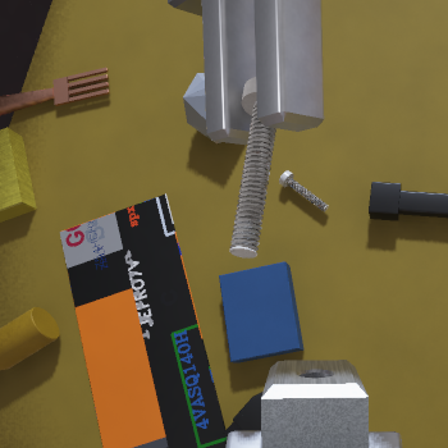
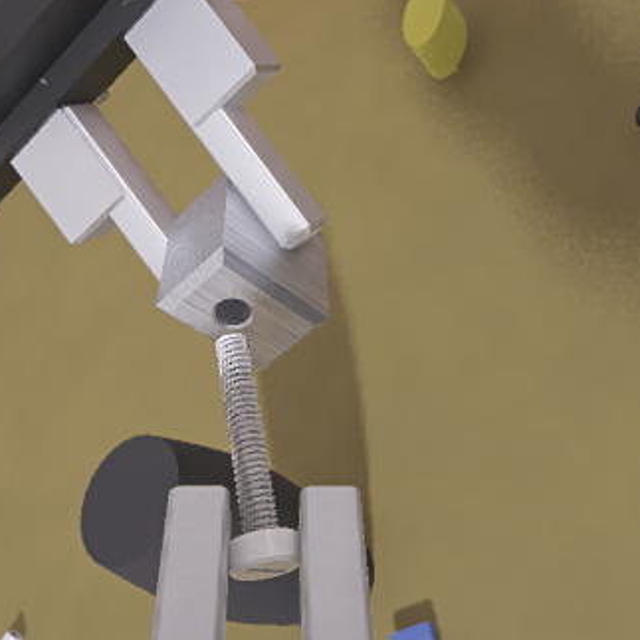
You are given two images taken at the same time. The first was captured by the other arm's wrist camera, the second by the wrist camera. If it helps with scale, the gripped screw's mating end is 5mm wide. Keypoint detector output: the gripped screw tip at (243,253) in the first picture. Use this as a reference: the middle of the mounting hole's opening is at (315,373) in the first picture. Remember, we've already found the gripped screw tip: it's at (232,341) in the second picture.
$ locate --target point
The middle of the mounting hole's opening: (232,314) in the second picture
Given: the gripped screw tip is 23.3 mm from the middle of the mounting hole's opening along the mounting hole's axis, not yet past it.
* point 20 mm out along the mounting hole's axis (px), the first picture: (315,270)
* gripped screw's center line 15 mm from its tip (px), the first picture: (255,176)
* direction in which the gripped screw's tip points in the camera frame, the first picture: [-0.10, 0.95, -0.28]
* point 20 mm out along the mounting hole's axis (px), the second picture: (227,396)
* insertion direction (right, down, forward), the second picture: [-0.04, -0.62, 0.78]
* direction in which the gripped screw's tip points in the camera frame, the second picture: [-0.19, -0.82, 0.53]
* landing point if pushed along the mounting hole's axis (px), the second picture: (238,245)
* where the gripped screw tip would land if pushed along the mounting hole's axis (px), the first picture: (244,386)

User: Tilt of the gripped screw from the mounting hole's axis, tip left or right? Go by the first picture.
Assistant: left

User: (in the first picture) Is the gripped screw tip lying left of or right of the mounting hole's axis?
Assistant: left

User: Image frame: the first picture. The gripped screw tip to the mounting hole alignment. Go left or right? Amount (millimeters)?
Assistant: 13.1 mm right

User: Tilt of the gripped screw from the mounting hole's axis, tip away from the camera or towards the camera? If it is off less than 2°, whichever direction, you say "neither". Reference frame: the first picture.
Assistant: towards

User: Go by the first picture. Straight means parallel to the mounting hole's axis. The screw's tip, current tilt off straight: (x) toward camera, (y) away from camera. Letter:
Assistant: x

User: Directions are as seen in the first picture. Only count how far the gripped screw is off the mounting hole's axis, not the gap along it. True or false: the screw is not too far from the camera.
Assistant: True

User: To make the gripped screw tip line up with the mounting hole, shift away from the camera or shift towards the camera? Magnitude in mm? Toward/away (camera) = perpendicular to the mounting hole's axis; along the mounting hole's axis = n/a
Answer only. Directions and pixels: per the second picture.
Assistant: 15.8 mm away

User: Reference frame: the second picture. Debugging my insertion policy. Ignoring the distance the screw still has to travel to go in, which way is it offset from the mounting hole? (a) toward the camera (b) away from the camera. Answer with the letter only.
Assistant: a

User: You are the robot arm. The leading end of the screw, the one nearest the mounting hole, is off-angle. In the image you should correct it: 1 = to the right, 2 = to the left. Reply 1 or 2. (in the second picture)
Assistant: 1
